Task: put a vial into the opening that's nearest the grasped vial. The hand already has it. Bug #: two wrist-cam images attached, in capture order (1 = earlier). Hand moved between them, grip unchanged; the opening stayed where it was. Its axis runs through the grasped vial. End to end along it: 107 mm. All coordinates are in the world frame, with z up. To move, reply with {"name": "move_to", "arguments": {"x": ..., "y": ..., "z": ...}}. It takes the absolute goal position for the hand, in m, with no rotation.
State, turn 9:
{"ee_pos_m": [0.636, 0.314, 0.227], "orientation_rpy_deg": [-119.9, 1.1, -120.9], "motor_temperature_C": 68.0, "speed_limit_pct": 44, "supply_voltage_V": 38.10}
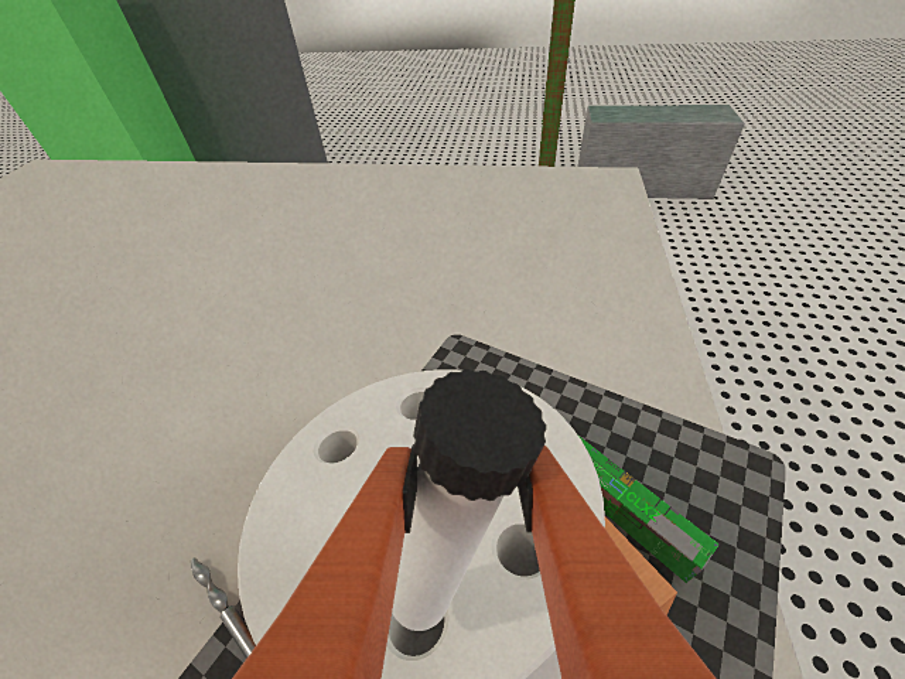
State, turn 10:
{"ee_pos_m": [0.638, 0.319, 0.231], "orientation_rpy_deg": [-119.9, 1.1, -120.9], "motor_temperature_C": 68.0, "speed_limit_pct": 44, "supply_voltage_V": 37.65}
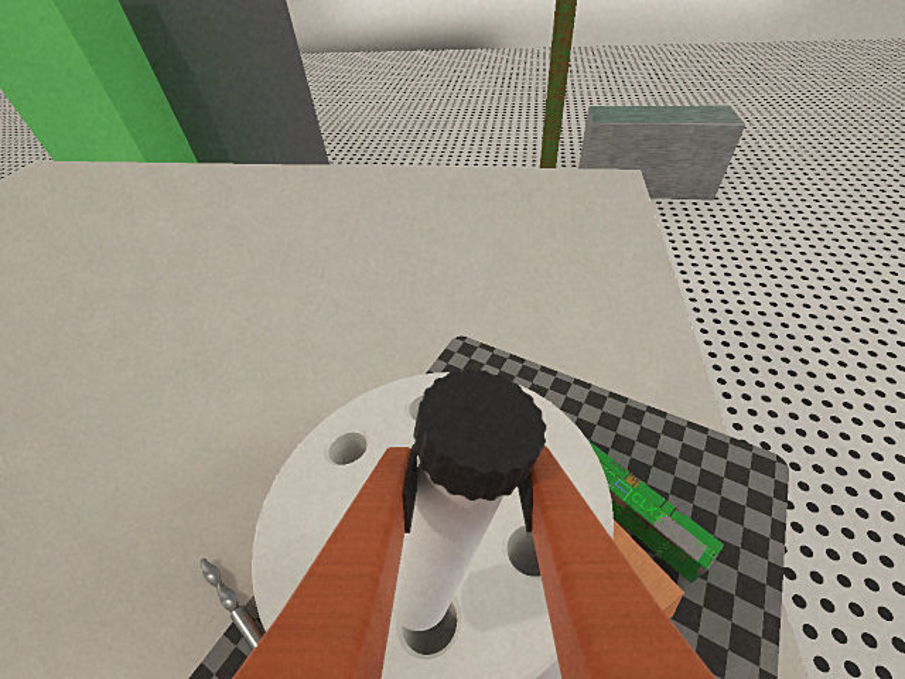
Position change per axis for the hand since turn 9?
[0.002, 0.005, 0.004]
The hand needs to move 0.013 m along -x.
{"name": "move_to", "arguments": {"x": 0.625, "y": 0.319, "z": 0.231}}
